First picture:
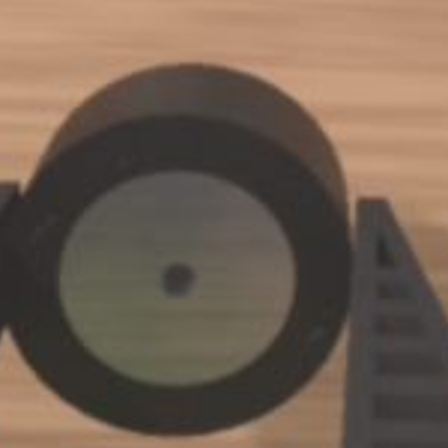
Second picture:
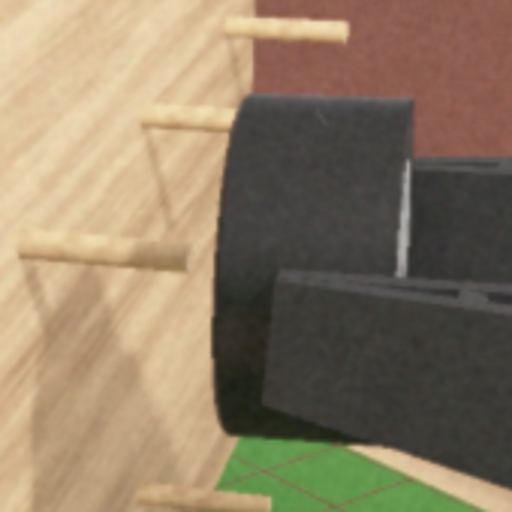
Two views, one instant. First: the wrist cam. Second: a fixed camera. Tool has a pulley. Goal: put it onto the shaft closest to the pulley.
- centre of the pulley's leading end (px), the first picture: (192, 210)
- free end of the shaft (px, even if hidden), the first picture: (208, 193)
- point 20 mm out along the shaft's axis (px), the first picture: (188, 254)
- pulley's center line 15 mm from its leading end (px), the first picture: (182, 258)
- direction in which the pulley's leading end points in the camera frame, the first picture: [-0.08, -0.22, 0.97]
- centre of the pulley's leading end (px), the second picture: (235, 265)
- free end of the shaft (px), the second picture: (190, 258)
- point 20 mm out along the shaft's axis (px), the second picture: (342, 270)
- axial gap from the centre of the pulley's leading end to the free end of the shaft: 6 mm
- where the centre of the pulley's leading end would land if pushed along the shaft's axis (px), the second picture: (187, 261)
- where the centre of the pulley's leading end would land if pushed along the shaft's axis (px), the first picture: (198, 192)
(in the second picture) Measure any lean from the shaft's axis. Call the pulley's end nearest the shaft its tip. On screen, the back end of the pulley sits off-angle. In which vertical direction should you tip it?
Down
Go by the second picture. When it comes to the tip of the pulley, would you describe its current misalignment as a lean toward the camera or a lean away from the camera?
Toward
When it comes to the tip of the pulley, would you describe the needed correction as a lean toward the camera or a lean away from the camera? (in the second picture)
Away
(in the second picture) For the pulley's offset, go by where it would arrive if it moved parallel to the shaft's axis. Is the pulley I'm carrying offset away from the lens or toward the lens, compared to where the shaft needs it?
It's offset toward the lens.
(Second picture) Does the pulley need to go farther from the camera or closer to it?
Farther from the camera, by 1 mm.
